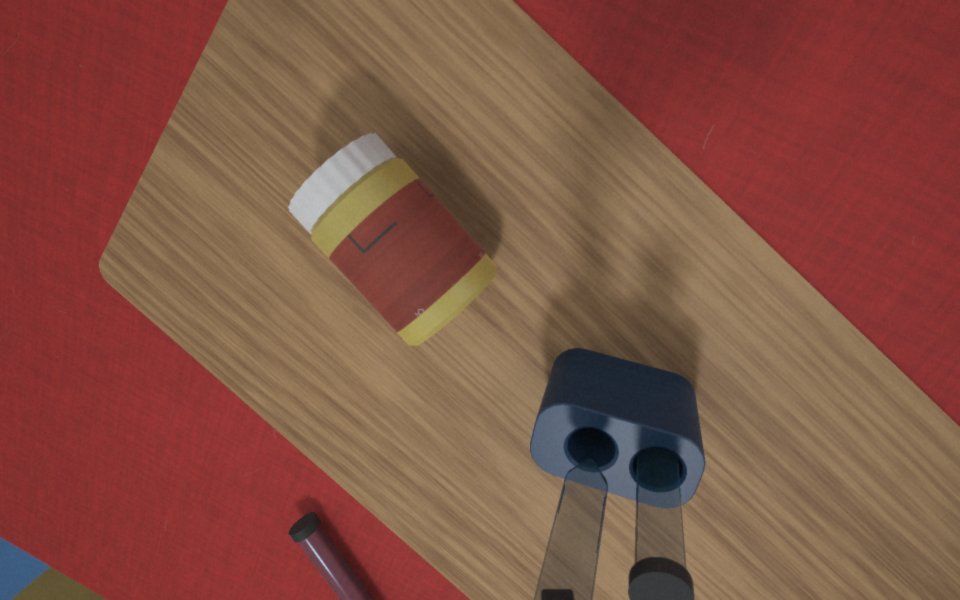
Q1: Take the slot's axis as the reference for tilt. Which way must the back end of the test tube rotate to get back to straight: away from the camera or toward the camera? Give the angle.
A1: Away from the camera, 4°

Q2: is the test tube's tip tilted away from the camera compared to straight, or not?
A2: yes

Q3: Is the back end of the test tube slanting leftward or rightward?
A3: It slants leftward.

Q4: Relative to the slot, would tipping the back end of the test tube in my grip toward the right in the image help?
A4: Yes
